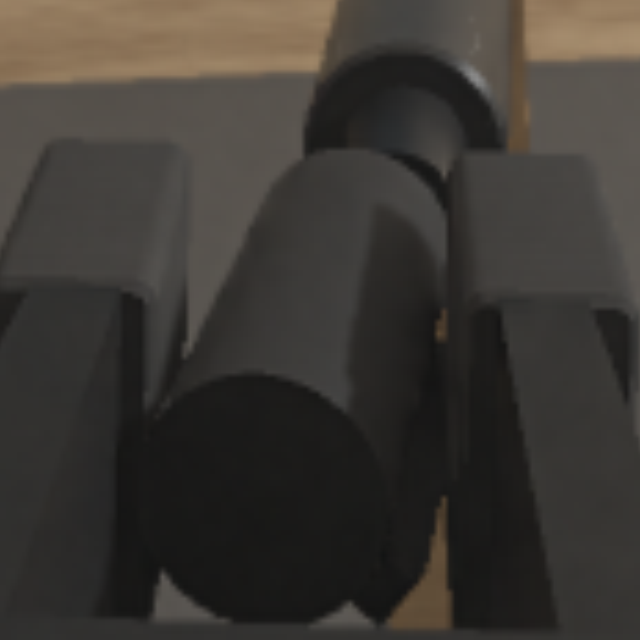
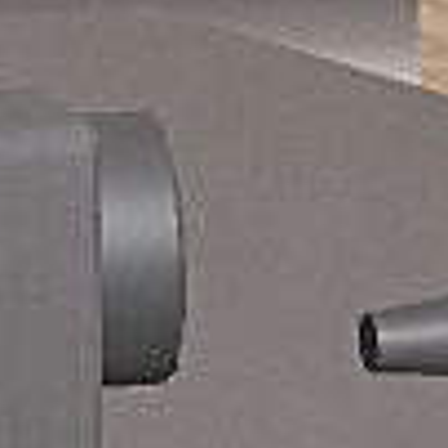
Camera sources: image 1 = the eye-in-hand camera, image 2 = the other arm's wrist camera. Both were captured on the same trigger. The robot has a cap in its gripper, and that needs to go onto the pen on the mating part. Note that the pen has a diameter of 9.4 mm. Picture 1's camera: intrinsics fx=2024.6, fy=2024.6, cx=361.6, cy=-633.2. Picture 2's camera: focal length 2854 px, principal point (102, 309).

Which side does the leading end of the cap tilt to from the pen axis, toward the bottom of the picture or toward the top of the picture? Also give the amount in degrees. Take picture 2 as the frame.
1 degree down
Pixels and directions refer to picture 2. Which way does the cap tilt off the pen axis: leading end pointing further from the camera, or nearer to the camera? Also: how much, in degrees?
5 degrees nearer
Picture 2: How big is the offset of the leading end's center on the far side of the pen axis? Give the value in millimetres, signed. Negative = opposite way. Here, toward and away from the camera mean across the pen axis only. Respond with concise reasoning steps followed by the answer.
Picture 2: leading end at (160, 244), pen at (368, 342)
Picture 1: leading end at (353, 246), pen at (389, 259)
Let g be the gap along the axis, d the offset away from picture 2's camera, and s the offset downward in picture 2
s ≈ -5.3 mm
In picture 2 it looks 9.1 mm out along the axis: 0.95 g + 0.32 d + 0.01 s = 9.1
In picture 1 it looks -2.4 mm across the axis (right is positive): -0.92 d + 0.39 s = -2.4
Solving: g = 9.5 mm, d = 0.4 mm
Answer: 0.4
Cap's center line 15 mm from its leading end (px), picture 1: (310, 365)
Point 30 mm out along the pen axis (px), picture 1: (355, 511)
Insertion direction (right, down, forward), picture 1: [0.07, 0.00, 1.00]
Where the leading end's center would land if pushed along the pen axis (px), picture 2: (356, 229)
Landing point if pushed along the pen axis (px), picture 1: (364, 184)
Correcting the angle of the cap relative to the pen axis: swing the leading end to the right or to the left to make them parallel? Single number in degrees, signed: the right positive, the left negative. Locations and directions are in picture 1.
-5
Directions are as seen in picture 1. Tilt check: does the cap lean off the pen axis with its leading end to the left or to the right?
Right
